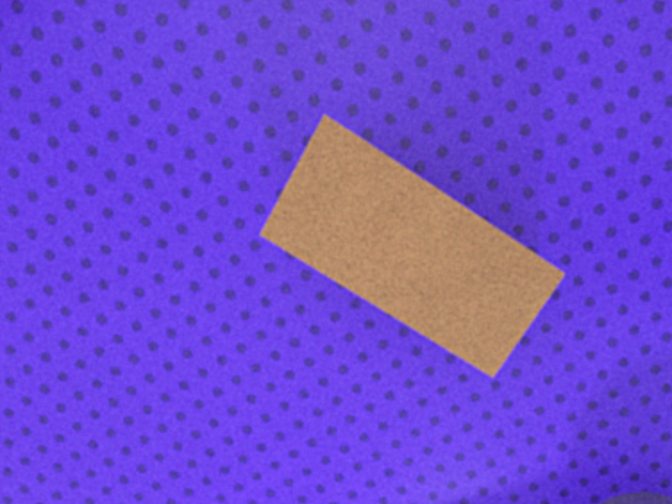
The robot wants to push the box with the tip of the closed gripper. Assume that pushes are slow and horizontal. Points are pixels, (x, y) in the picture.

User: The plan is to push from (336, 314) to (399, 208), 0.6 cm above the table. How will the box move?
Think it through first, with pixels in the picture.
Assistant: In the picture, it goes mostly up.
The center of mass is at (415, 251).
The push's line passes left of the center of mass.
Pushing up, left of the center of mass, turns it clockwise.
Answer: It slides, and turns clockwise by about 35° (seen from above).
